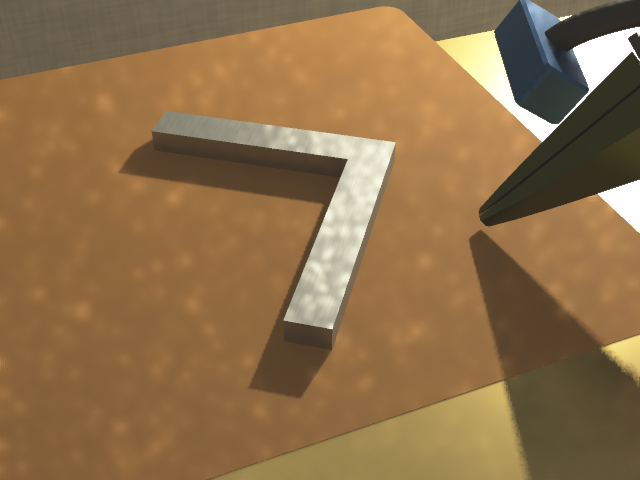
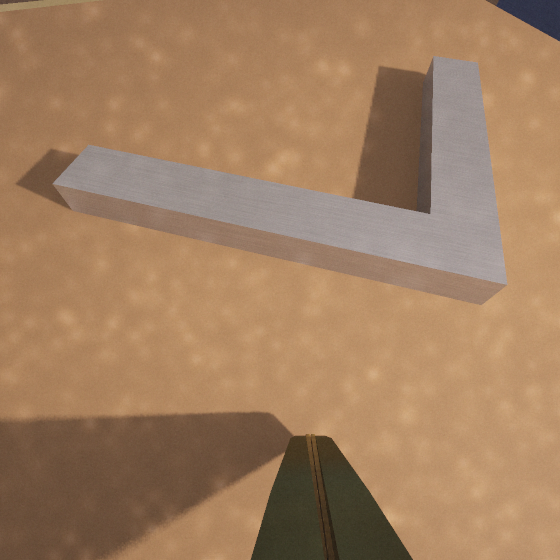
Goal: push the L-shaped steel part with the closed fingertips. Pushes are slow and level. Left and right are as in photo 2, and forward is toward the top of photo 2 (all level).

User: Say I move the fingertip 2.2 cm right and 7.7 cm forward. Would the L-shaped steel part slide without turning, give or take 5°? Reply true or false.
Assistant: true

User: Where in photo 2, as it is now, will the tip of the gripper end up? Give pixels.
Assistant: [356, 219]
